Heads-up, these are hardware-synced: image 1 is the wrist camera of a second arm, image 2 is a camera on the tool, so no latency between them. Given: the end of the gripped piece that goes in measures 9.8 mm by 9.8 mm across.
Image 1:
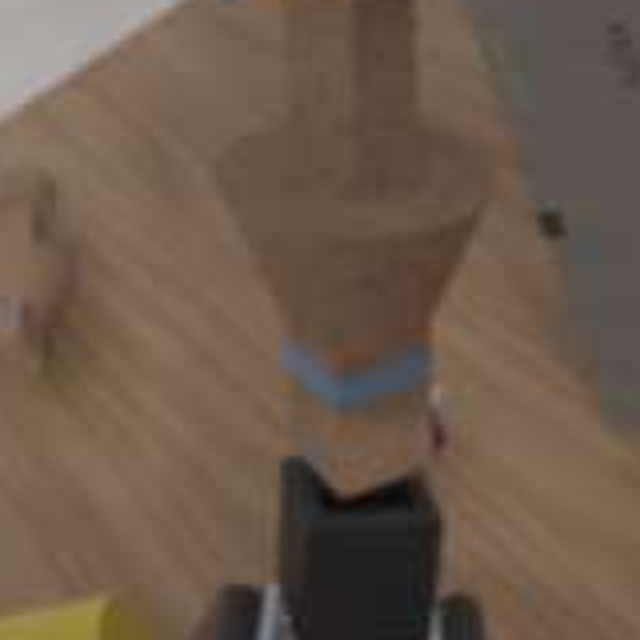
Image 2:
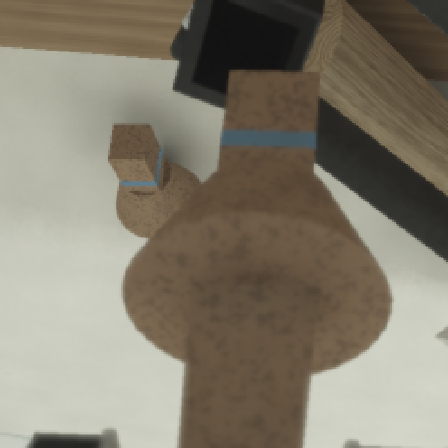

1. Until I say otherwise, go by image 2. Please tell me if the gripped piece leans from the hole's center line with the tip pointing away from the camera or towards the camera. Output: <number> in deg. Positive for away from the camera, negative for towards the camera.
-6
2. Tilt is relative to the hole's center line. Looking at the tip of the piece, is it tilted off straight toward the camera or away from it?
Toward
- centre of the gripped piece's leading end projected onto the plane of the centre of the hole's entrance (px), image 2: [279, 83]
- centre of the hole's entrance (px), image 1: [360, 484]
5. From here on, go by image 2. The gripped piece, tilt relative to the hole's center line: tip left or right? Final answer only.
left
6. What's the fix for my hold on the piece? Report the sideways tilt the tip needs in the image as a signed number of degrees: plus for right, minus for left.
3°
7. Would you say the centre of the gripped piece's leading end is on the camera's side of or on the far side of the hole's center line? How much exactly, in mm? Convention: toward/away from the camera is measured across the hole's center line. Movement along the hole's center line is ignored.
far side, 2.1 mm
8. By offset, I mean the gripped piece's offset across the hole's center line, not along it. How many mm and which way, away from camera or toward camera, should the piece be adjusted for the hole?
2.1 mm toward the camera.
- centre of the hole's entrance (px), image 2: [243, 56]
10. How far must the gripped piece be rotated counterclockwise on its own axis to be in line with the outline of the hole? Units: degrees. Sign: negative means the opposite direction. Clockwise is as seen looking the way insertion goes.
-18
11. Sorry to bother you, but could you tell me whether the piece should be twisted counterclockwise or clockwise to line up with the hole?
Clockwise
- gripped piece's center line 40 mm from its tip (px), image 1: [348, 46]
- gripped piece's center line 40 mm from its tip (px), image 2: [247, 393]
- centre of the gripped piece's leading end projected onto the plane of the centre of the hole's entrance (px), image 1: [357, 510]
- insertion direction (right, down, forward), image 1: [-0.04, 0.85, 0.52]
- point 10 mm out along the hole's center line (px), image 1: [366, 397]
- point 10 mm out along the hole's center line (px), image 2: [233, 103]
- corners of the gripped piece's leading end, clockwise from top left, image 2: [232, 70], [317, 72], [312, 147], [234, 145]
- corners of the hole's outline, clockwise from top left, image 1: [303, 463], [396, 458], [420, 507], [322, 513]
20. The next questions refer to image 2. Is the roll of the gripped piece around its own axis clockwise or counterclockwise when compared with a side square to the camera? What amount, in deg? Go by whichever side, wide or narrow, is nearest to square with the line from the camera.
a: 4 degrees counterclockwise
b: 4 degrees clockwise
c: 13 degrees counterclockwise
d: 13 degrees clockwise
a
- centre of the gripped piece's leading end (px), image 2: [274, 110]
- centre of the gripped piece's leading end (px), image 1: [360, 458]
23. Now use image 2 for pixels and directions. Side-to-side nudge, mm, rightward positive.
-4.7 mm
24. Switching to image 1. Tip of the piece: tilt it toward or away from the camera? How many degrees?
Toward, 5°
